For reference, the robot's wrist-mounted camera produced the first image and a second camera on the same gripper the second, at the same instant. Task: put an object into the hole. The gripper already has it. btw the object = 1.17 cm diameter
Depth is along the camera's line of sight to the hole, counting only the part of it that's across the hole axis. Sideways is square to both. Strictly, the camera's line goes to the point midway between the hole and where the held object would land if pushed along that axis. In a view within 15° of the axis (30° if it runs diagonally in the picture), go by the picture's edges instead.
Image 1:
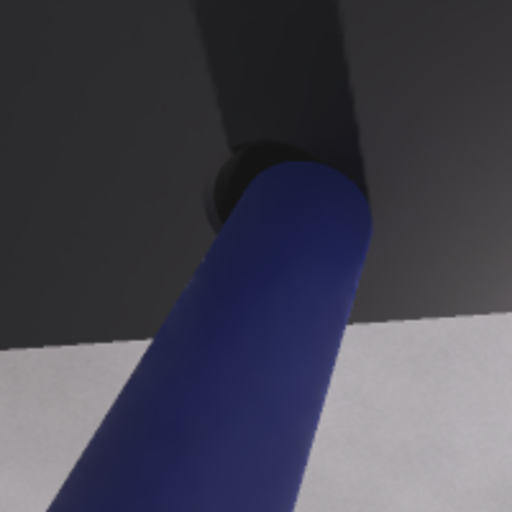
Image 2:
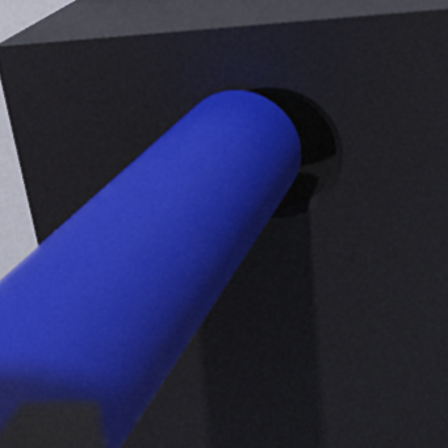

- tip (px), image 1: (307, 221)
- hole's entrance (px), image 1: (277, 209)
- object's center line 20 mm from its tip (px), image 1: (259, 329)
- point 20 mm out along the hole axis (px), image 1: (188, 317)
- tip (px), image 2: (241, 149)
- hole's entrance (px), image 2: (273, 154)
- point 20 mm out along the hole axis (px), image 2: (238, 241)
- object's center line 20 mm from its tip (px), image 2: (164, 238)
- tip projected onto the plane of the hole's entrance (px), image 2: (242, 146)
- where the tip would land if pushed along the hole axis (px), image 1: (310, 217)

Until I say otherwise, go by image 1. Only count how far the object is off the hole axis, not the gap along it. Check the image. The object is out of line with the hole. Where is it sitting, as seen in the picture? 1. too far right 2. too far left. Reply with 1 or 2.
1

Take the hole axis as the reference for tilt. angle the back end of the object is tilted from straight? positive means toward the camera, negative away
+5.3°

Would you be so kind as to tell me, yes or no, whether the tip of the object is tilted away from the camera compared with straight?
Yes

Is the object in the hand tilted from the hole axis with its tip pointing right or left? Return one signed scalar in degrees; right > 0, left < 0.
-5.0

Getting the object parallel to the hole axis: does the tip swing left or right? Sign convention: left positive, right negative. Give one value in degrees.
-5.0

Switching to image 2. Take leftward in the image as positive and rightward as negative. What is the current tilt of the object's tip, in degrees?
-6.3°

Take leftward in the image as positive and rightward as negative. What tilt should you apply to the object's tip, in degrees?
6.3°
